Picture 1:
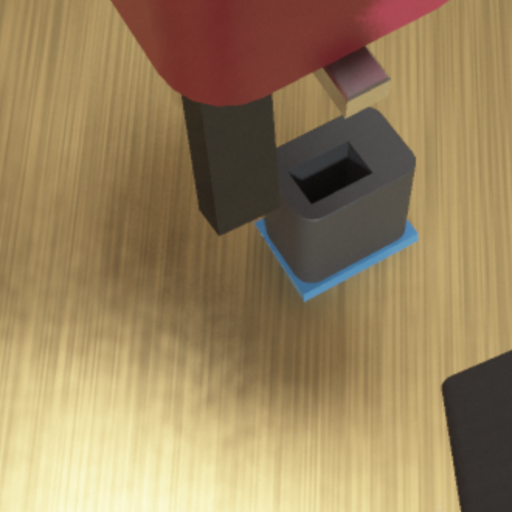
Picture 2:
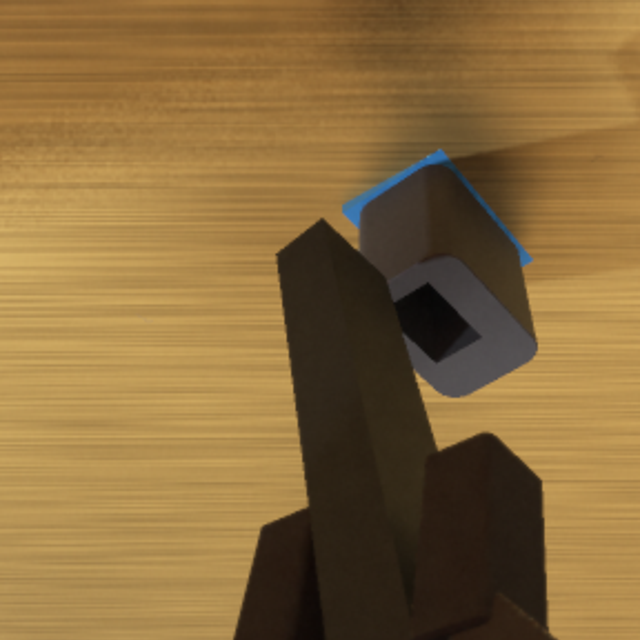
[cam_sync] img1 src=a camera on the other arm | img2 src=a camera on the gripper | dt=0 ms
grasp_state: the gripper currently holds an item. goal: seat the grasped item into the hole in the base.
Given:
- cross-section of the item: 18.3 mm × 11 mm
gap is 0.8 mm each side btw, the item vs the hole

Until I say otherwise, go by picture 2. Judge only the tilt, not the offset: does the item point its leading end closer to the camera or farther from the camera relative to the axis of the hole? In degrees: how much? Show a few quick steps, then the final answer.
If it were straight, the item would be seen about 38° from end-on
It's seen about 34° from end-on
Its tail end leans 38 - 34 = 4° closer to the camera, so its leading end points farther from the camera
Final answer: 4 deg farther

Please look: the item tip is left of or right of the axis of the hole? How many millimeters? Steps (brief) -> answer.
Leading end at (332, 265), hole at (432, 324)
Gap along the axis ≈ 8.0 mm
Pushed straight in, it lands at (334, 240)
Its miss has a component of 97.6 px left
Scale that way ≈ 4.93 px/mm
Offset = 97.6 / 4.93 = 19.8 mm
Final answer: 19.8 mm left

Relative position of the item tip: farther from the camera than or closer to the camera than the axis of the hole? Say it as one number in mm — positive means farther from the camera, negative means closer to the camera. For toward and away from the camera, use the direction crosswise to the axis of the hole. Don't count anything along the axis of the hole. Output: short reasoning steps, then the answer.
Picture 2: leading end at (332, 265), hole at (432, 324)
Picture 1: leading end at (239, 208), hole at (330, 172)
Let g be the gap along the axis, d the offset away from picture 2's camera, and s the offset to the right in picture 2
s ≈ -19.8 mm
In picture 2 it looks -12.2 mm out along the axis: 0.66 g + 0.75 d + 0.06 s = -12.2
In picture 1 it looks -23.3 mm across the axis (right is positive): 1.0 d + 0.07 s = -23.3
Solving: g = 8.2 mm, d = -21.9 mm
Final answer: -21.9

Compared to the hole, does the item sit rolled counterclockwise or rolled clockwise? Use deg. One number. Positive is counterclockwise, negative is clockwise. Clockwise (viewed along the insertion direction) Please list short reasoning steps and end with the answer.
Across its leading end, its midline runs from (310, 283) to (355, 248)
Matched to the hole, that would run from (310, 283) to (355, 248)
So it's rolled about 0°
Final answer: 0

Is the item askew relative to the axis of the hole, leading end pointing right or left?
Left

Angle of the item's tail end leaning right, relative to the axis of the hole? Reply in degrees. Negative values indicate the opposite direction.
10

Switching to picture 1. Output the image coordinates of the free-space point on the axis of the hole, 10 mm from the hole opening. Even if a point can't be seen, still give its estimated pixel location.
(331, 151)

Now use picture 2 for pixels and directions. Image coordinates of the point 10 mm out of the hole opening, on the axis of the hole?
(434, 356)

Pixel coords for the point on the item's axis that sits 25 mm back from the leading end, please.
(350, 349)

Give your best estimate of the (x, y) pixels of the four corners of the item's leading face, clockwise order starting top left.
(275, 253), (322, 217), (385, 277), (341, 310)

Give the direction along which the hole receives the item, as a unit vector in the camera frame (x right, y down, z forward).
[-0.11, -0.64, 0.76]

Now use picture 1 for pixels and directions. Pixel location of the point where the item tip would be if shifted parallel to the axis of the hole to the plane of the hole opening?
(240, 224)

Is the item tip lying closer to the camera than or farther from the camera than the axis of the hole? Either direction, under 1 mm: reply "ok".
Closer
